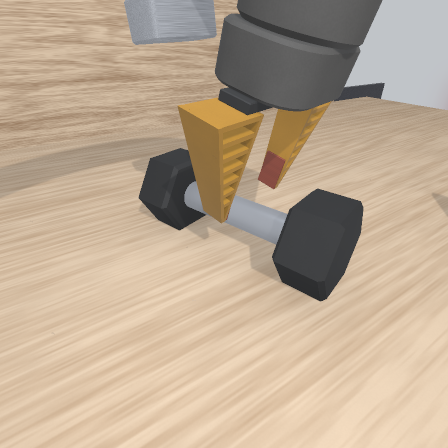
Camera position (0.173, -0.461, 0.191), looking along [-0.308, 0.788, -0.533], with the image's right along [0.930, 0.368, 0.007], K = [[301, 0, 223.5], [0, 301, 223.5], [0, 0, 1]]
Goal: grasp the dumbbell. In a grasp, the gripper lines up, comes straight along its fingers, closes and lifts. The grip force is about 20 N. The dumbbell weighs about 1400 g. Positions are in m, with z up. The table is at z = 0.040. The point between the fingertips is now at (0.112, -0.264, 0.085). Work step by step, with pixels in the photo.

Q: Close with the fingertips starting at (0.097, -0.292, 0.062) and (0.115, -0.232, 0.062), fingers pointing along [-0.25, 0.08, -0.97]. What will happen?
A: Open fingertips: (211, 237) and (257, 206)
Their height above the table: 0.022 m
Way in: clear.
The fingers overlap it by 0.023 m from their tips.
Width at the pads: 0.023 m
Once gripped, the pads press on it head-on.
Weight: about 1400 g
Center of mass: (239, 212)
The pads can hold that.
Answer: It's held firmly, and lifts cleanly.
